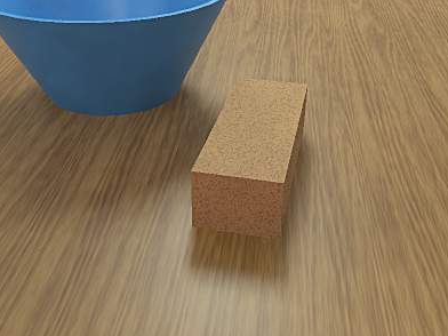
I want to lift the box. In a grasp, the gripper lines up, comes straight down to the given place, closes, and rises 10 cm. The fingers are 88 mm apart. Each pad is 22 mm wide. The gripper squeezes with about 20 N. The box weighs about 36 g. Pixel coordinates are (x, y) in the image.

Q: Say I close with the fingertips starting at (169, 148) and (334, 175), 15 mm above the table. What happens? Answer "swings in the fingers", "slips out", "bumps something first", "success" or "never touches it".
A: success
